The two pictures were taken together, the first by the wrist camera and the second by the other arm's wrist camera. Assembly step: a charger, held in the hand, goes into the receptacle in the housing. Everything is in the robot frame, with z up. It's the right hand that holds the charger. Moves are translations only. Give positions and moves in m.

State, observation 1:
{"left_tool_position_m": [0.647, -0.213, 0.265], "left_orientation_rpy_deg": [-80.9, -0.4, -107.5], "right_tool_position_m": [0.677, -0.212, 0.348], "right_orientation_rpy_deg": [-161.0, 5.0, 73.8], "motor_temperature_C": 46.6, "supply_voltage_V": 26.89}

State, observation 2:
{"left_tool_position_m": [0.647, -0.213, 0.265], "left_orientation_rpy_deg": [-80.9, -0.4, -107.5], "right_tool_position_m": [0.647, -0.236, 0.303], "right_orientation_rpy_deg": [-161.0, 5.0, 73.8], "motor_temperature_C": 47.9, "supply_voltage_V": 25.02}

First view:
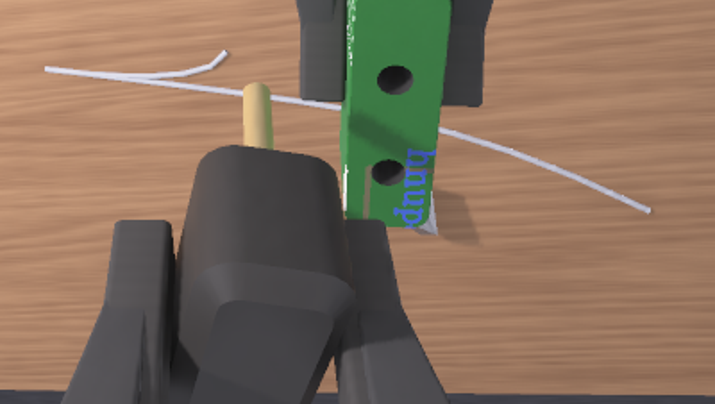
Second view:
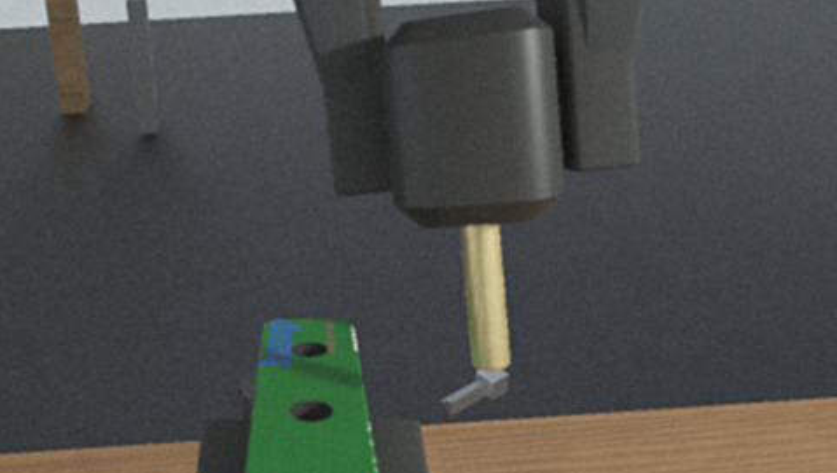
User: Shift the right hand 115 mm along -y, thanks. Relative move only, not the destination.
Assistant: [0.000, -0.115, 0.000]
